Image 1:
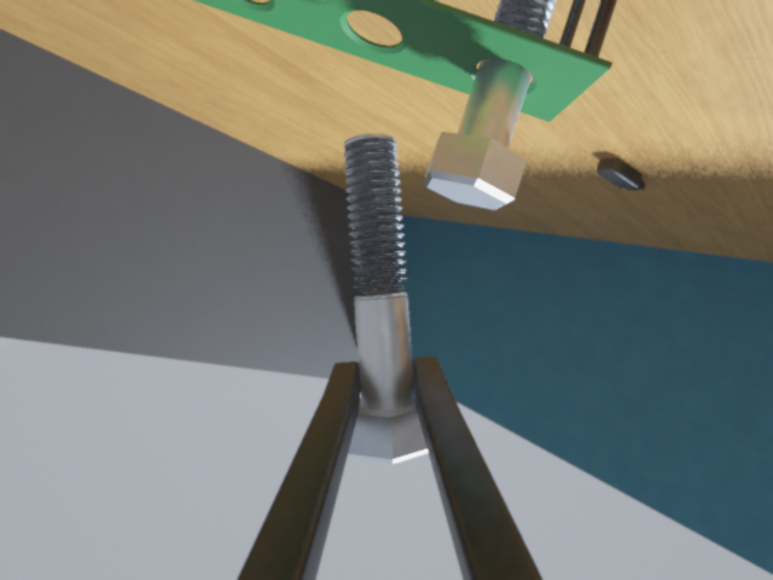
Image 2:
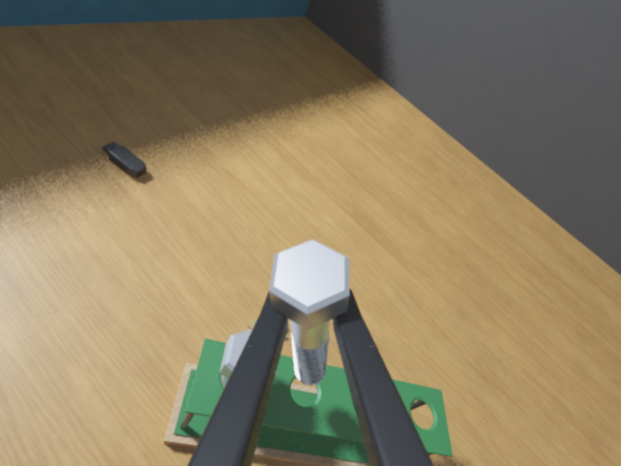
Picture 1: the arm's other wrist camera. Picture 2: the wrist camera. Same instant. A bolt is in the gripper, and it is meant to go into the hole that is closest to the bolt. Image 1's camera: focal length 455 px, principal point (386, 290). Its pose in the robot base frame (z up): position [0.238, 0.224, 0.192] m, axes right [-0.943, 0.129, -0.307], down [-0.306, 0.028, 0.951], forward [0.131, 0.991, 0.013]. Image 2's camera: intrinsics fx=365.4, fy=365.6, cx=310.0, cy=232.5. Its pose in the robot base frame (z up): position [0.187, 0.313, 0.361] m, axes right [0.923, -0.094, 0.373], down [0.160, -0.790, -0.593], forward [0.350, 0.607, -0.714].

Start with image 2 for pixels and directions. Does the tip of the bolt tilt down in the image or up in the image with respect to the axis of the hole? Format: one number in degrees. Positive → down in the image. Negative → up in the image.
0.3
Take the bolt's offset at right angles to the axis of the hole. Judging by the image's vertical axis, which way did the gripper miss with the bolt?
Up
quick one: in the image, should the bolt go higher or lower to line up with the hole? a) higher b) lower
b
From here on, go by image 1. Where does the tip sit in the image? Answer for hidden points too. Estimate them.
(369, 141)
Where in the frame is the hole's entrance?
(373, 33)
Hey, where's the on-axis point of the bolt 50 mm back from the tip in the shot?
(379, 279)
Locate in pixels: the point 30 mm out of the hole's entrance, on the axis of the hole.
(347, 113)
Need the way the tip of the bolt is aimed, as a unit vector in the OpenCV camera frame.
[-0.07, -1.00, -0.01]
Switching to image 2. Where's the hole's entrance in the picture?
(305, 390)
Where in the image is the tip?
(310, 370)
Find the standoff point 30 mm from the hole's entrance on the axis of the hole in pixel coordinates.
(321, 377)
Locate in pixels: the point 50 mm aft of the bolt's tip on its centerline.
(310, 336)
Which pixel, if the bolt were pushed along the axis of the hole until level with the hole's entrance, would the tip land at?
(290, 387)
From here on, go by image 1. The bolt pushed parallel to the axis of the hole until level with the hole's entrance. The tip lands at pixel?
(401, 43)
